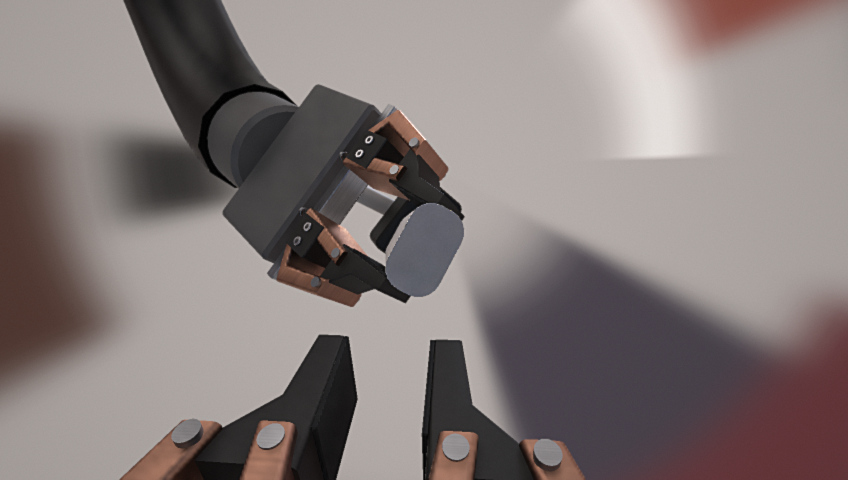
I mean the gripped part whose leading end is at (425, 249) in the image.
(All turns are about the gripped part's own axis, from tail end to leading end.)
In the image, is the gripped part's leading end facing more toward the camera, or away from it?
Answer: Toward

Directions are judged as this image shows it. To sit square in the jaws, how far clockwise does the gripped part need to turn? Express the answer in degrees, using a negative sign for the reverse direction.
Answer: 6.3
